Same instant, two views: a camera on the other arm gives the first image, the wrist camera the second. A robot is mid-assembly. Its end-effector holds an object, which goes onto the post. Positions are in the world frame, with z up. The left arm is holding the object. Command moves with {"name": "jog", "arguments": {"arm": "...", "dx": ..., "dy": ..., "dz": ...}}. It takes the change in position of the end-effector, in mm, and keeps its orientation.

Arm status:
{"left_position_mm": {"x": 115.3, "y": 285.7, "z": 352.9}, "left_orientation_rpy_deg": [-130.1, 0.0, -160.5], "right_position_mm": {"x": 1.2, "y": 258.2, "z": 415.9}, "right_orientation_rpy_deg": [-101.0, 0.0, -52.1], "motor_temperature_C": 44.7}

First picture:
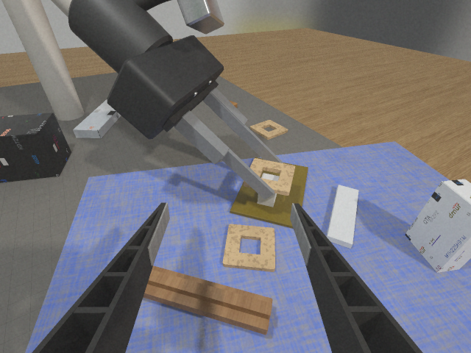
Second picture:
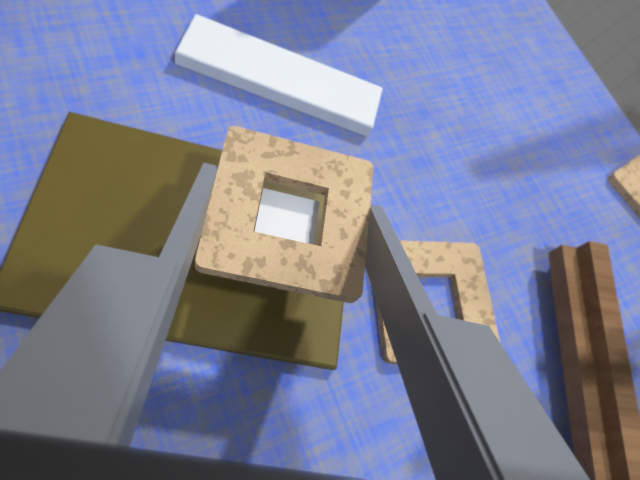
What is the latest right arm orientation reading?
[-101.0, 0.0, -52.1]
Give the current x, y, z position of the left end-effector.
{"x": 115.3, "y": 285.7, "z": 352.9}
